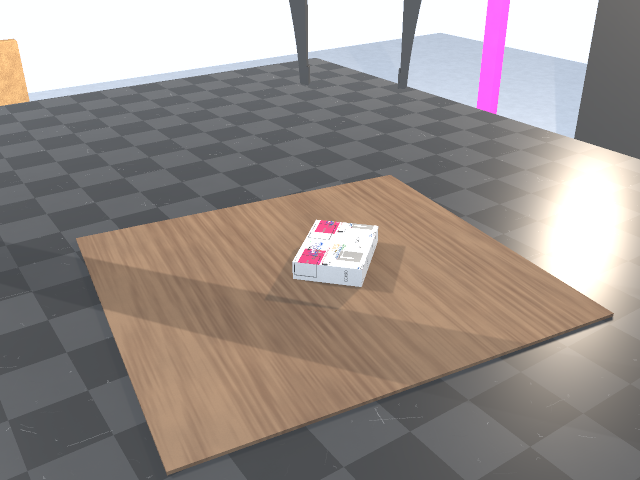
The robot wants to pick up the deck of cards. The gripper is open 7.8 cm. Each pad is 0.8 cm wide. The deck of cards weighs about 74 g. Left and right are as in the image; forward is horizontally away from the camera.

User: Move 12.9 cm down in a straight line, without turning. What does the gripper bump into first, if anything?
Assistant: Nothing
